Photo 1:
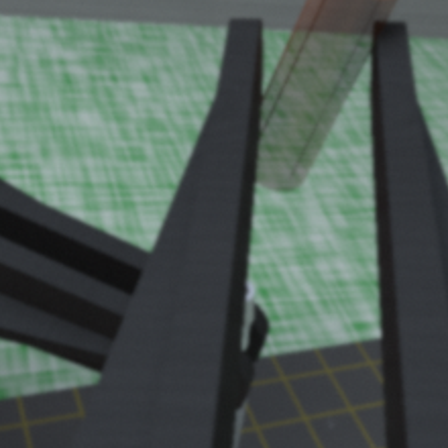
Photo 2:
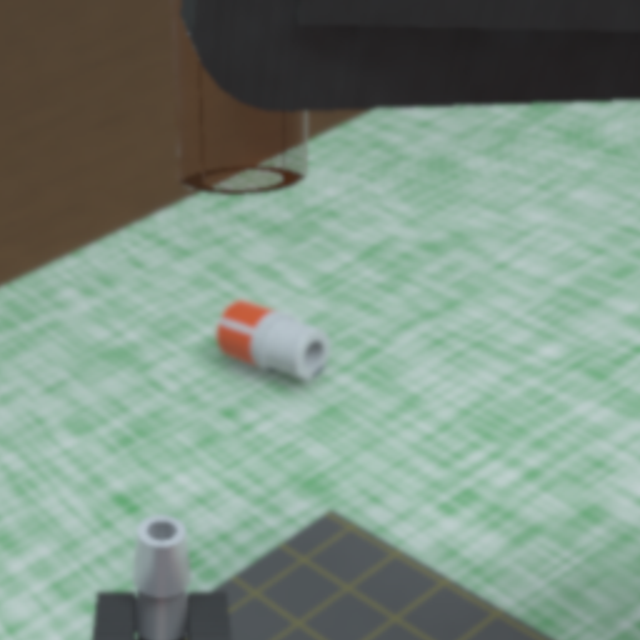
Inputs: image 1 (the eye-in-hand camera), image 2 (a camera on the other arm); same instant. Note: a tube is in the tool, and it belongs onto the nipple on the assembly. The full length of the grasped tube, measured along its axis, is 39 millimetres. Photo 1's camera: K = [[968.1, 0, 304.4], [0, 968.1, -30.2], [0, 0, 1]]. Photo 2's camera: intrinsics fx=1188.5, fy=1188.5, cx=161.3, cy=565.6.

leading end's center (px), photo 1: [271, 165]
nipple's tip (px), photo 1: [240, 290]
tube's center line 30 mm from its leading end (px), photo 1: [341, 21]
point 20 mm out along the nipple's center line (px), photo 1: [253, 215]
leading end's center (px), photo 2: [242, 179]
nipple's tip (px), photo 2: [161, 530]
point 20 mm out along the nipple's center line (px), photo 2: [161, 379]
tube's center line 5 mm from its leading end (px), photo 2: [241, 122]
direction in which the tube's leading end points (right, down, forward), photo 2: [0.05, 0.86, 0.51]
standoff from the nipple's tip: 40 mm
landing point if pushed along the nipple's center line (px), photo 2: [226, 517]
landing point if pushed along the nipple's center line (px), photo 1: [240, 325]
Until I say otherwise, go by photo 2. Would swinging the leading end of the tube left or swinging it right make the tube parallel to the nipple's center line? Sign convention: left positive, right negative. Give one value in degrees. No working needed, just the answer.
3.4
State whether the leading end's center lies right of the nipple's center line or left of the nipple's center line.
right
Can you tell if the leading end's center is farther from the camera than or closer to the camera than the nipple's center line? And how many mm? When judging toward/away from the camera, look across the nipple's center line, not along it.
farther, 3 mm
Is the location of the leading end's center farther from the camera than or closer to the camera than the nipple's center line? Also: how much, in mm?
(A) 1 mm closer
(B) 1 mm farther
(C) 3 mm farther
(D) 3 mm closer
C
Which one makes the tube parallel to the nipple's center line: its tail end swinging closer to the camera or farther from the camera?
closer
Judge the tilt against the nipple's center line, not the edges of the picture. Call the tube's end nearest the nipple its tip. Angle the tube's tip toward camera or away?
away
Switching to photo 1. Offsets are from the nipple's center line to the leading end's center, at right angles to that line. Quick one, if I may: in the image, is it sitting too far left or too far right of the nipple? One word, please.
right
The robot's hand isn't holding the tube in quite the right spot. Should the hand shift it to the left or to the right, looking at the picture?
It should shift it to the left.
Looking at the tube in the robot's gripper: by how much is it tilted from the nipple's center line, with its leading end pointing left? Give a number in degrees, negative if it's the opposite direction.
11.6
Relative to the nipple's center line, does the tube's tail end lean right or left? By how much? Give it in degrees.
right, 11.6°
